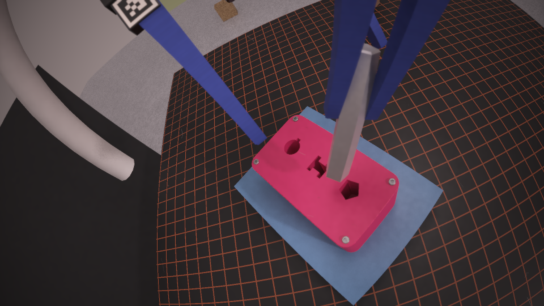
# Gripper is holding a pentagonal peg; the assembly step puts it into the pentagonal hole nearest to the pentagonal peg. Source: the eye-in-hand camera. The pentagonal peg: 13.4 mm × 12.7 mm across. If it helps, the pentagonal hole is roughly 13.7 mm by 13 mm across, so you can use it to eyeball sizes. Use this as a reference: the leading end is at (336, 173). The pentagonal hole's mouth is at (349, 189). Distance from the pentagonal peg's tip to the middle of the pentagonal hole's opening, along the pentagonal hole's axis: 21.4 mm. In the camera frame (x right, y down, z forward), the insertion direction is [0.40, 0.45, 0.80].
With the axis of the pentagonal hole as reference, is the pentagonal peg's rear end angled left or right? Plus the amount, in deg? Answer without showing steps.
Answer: Right, 26 degrees
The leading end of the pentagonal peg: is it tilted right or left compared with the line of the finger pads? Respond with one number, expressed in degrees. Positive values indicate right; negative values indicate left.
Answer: 0
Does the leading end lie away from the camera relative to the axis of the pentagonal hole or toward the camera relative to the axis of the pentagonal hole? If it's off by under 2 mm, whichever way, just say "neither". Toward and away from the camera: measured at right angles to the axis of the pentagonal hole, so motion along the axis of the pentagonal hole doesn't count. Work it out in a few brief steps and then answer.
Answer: Leading end at (336, 173), pentagonal hole at (349, 189)
Gap along the axis ≈ 21.4 mm
Pushed straight in, it lands at (341, 186)
Its miss has a component of 6.1 px away from the camera
Scale that way ≈ 1.47 px/mm
Offset = 6.1 / 1.47 = 4.1 mm
Answer: Away
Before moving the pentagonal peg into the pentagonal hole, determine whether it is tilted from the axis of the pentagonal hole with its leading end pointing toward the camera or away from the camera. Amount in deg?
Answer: Toward, 14 degrees
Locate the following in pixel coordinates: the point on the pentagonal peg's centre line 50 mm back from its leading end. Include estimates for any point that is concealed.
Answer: (355, 94)
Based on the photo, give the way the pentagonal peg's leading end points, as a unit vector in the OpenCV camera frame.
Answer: [0.00, 0.74, 0.68]
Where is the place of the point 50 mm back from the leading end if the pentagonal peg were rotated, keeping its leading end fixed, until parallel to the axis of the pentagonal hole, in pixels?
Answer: (313, 124)
